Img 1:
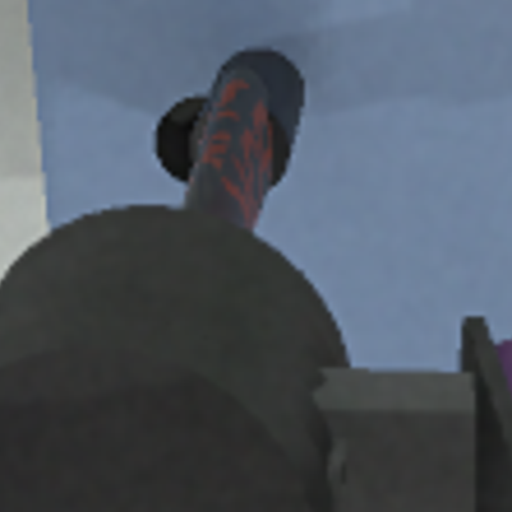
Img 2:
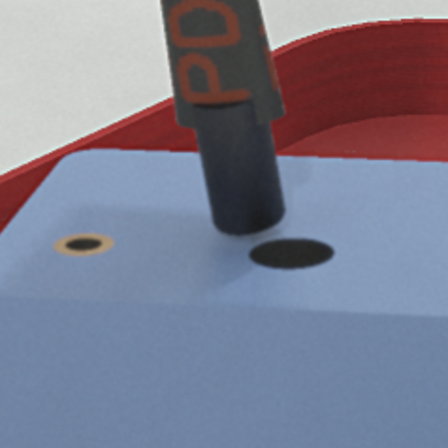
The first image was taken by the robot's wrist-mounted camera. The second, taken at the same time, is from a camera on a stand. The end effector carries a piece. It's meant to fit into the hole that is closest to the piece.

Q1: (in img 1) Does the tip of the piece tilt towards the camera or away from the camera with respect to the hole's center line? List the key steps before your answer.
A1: Tip at [260, 90]
50 mm back along its center line: [175, 343]
If it were straight, that would be at [290, 424]
The difference has a component of 78.0 px towards the camera
At about 14.06 px/mm, that's 78.0 / 14.06 = 5.5 mm
Its tail end leans asin(5.5 / 50) = 6° that way, so its tip points away from the camera
Answer: away
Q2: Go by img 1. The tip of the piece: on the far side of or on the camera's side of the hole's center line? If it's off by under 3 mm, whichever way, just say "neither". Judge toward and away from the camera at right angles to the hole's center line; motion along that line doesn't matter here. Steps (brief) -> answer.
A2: Img 1: tip at [260, 90], hole at [204, 142]
Img 2: tip at [249, 218], hole at [291, 253]
Let g be the gap along the axis, d the offset away from img 1's camera, and s the offset to the right in img 1
s ≈ 5.2 mm
In img 1 it looks -4.4 mm out along the axis: 0.43 g + 0.9 d - 0.03 s = -4.4
In img 2 it looks 3.9 mm out along the axis: 0.93 g - 0.07 d + 0.36 s = 3.9
Solving: g = 1.8 mm, d = -5.6 mm
Answer: camera's side
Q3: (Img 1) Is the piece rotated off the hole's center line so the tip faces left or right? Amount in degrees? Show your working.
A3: Tip at [260, 90]
50 mm back along its center line: [175, 343]
If it were straight, that would be at [290, 424]
The difference has a component of 111.0 px left
At about 16.24 px/mm, that's 111.0 / 16.24 = 6.8 mm
Its tail end leans asin(6.8 / 50) = 8° that way, so its tip points right
Answer: 8° right
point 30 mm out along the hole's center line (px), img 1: [208, 319]
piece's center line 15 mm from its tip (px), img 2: [226, 94]
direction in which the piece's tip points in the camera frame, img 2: [0.13, 0.92, 0.37]
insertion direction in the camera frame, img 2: [0.01, 0.97, 0.26]
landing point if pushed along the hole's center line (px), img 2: [250, 233]
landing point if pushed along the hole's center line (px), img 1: [259, 82]
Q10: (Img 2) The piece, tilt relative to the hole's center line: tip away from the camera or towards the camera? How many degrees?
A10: 6° away
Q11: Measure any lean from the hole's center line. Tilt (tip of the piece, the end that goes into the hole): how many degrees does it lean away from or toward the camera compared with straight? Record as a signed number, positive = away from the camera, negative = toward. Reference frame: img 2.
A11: 6°
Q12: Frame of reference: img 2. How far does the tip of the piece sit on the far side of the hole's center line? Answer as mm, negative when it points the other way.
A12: 6.2
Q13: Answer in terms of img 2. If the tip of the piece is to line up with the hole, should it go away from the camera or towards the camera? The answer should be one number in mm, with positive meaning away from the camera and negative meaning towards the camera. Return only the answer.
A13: -6.2
